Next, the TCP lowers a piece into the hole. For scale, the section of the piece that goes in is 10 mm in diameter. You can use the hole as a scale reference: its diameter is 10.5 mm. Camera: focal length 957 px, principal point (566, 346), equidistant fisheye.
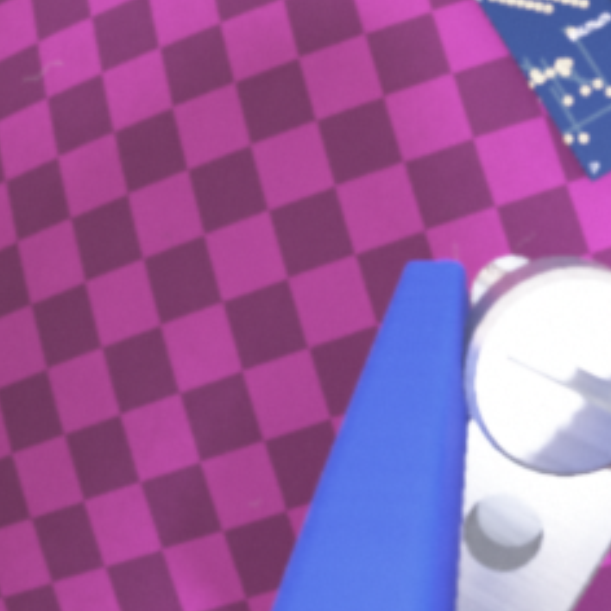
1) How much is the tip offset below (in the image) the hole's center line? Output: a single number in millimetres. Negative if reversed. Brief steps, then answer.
Tip at (510, 295), hole at (503, 532)
Gap along the axis ≈ 6.7 mm
Pushed straight in, it lands at (513, 300)
Its miss has a component of 233.1 px toward the top of the picture
Scale that way ≈ 7.8 px/mm
Offset = 233.1 / 7.8 = 29.9 mm
Answer: -29.9

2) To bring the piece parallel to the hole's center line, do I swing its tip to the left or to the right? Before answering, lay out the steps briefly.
Tip at (510, 295)
30 mm back along its center line: (561, 359)
If it were straight, that would be at (491, 263)
The difference has a component of 68.7 px to the right
At about 10.99 px/mm, that's 68.7 / 10.99 = 6.3 mm
Its rear end leans asin(6.3 / 30) = 12° that way, so its tip points to the left
Answer: right

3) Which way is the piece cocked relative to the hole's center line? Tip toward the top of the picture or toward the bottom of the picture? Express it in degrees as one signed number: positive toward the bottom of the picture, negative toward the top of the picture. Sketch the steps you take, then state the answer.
Tip at (510, 295)
30 mm back along its center line: (561, 359)
If it were straight, that would be at (491, 263)
The difference has a component of 94.9 px toward the bottom of the picture
At about 10.96 px/mm, that's 94.9 / 10.96 = 8.7 mm
Its rear end leans asin(8.7 / 30) = 17° that way, so its tip points toward the top of the picture
Answer: -17
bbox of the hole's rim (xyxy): [463, 492, 543, 571]
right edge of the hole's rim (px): (543, 532)
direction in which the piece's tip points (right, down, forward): [-0.21, -0.25, 0.95]
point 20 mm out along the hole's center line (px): (491, 559)
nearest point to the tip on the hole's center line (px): (499, 540)
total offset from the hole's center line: 29.9 mm
